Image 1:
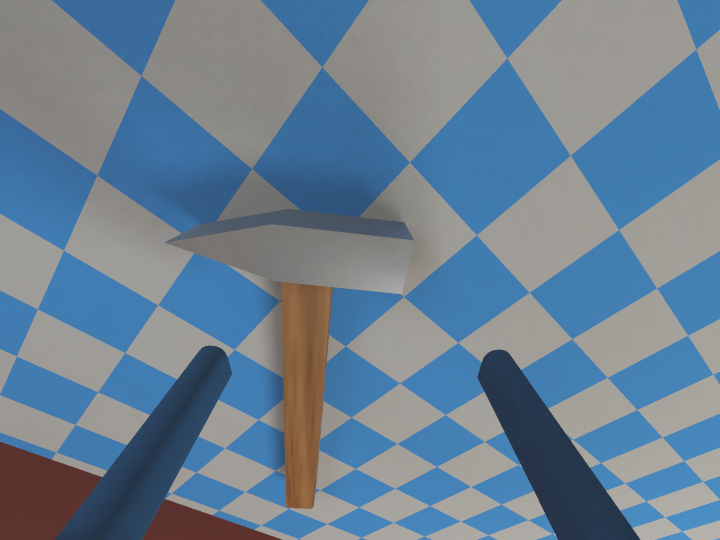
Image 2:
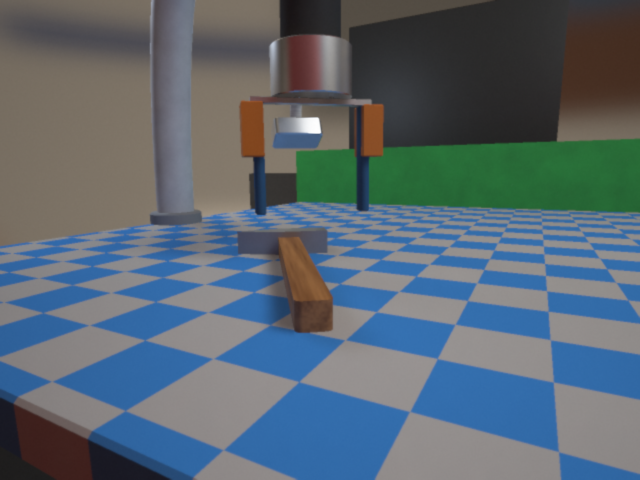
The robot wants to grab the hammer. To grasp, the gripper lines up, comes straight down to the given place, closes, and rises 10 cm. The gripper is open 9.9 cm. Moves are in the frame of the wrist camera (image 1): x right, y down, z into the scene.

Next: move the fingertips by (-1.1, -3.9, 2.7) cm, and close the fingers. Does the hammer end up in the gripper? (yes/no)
yes
